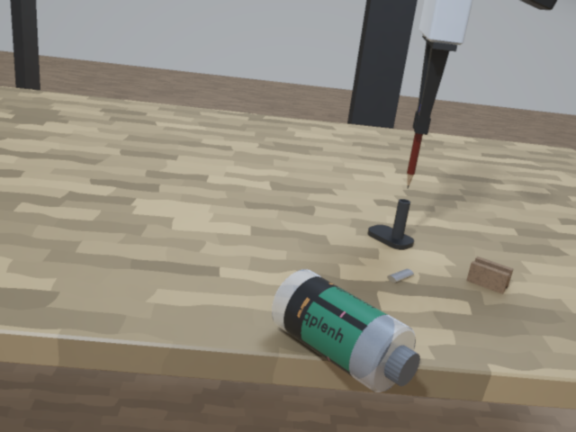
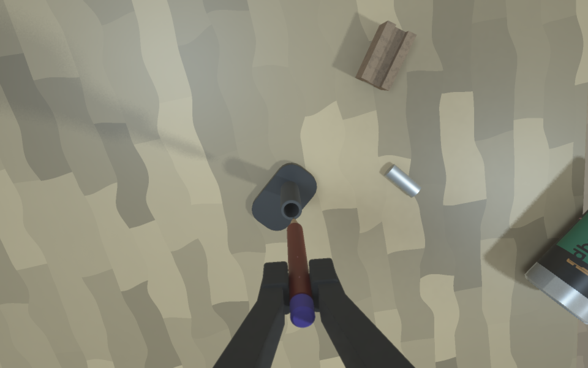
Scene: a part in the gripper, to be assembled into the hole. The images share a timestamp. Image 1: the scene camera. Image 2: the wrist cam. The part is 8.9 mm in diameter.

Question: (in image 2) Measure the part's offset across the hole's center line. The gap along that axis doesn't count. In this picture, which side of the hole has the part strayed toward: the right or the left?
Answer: It has strayed toward the right.
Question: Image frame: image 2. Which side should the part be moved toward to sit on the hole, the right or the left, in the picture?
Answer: left
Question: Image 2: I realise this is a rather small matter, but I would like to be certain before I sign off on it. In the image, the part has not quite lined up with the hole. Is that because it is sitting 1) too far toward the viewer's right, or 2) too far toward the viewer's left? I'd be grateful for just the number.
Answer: 1
